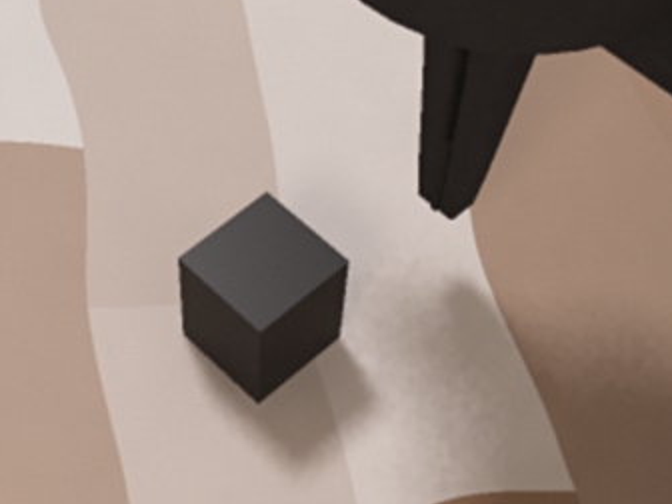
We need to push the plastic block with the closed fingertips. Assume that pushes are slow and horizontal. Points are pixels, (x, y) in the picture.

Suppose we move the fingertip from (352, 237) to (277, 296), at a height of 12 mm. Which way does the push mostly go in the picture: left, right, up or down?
left

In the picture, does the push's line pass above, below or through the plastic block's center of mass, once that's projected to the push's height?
Through it

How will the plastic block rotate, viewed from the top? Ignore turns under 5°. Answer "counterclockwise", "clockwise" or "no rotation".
no rotation
